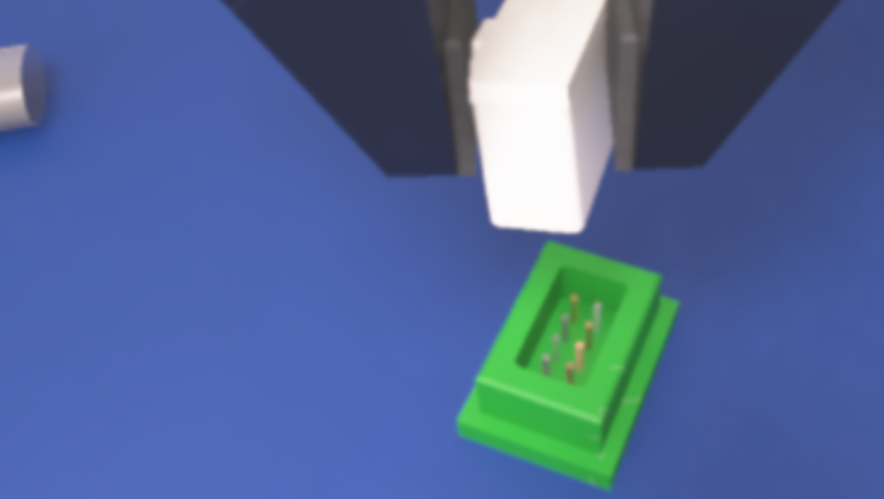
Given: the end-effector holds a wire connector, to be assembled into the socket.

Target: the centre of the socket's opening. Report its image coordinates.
[572, 323]

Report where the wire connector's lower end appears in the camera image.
[556, 179]

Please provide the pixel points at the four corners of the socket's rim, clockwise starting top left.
[561, 264], [629, 285], [584, 389], [512, 364]

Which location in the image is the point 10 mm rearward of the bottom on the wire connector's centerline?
[545, 91]

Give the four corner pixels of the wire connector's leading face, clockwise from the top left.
[534, 130], [616, 136], [581, 235], [490, 226]

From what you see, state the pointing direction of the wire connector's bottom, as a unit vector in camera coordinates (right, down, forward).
[0.10, 0.82, 0.57]

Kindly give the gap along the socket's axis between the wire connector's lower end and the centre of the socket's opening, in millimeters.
29.8

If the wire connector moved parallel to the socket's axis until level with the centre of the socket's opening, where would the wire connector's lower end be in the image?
[560, 354]

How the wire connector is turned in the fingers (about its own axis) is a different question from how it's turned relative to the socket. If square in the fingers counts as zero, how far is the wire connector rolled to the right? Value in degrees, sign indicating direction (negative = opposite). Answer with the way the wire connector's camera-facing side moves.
-16.0

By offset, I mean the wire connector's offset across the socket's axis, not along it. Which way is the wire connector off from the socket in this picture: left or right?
left

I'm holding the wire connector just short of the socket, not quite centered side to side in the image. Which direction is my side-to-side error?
Leftward.

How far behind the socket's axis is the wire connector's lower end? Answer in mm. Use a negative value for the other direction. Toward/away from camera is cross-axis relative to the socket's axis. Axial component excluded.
-4.1

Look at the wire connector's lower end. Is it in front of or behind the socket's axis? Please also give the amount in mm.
4.1 mm in front

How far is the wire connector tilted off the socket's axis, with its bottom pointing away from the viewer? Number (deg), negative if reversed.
-10.5

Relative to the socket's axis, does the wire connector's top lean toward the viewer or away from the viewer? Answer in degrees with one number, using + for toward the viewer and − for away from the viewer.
-10.5

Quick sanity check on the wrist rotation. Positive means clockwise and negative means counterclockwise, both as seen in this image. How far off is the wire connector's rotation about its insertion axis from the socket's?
-8.0°

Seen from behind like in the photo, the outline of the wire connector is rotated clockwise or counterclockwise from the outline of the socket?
counterclockwise

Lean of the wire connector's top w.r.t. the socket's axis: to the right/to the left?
Left

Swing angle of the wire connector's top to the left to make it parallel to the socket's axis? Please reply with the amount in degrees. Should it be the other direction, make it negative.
-4.8

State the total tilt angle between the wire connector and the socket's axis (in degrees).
11.5
